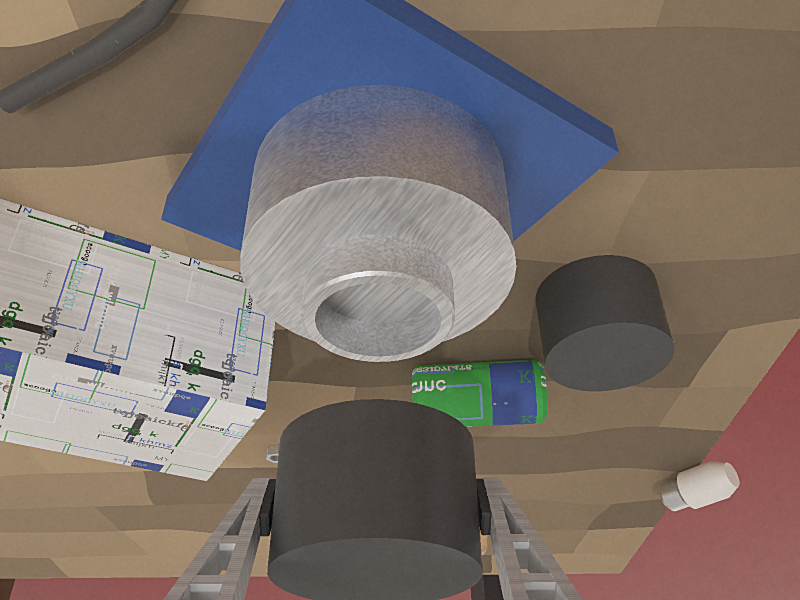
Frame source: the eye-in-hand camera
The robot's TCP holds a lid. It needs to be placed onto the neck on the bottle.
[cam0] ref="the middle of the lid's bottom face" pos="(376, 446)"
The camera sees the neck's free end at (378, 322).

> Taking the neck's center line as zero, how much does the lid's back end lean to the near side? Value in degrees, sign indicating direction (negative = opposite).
0
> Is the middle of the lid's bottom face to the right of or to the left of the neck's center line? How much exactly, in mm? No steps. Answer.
0.0 mm
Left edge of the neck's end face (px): (304, 321)
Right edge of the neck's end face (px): (451, 322)
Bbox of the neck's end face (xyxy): [304, 275, 452, 361]
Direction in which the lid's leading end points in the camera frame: [-0.01, -0.80, 0.60]
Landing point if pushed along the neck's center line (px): (378, 322)
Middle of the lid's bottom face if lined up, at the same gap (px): (376, 446)
